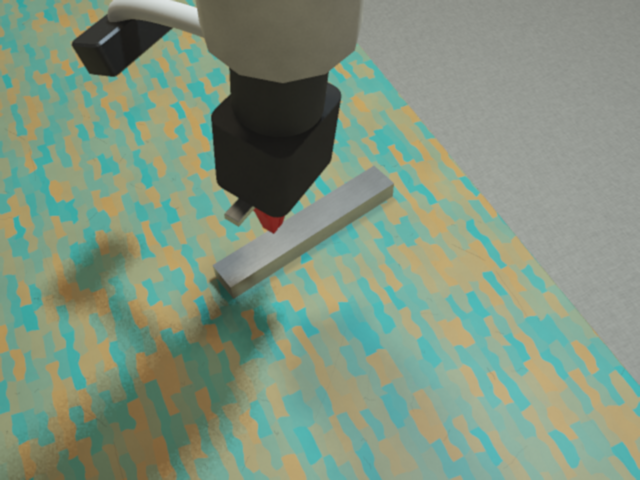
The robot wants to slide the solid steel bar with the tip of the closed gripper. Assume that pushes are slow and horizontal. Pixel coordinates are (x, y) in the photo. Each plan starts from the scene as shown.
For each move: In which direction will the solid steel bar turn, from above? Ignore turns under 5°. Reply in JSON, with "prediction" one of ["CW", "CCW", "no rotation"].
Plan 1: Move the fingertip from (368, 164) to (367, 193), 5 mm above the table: {"prediction": "CW"}
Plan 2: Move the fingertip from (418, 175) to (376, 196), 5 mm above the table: {"prediction": "no rotation"}
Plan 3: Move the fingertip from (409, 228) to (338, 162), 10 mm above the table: {"prediction": "CCW"}
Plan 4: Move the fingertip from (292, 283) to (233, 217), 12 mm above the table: {"prediction": "CW"}
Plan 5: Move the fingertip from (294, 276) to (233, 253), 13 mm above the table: {"prediction": "CW"}
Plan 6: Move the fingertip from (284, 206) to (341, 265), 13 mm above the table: {"prediction": "CCW"}
